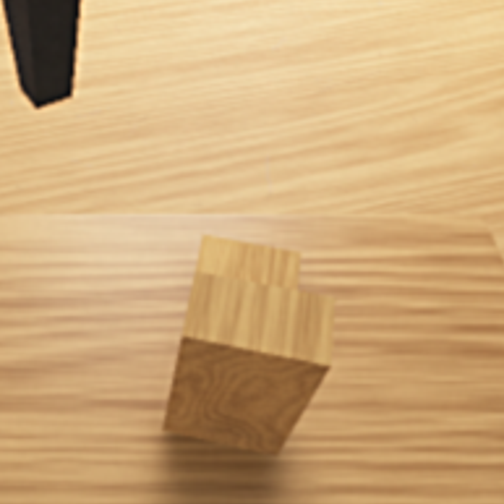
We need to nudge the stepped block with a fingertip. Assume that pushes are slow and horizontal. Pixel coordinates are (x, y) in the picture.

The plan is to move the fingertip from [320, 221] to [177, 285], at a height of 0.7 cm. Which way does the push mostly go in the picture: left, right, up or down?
left

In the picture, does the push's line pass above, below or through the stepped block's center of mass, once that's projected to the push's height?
Above it

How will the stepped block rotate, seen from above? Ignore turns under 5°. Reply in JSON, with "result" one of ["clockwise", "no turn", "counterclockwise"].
{"result": "counterclockwise"}
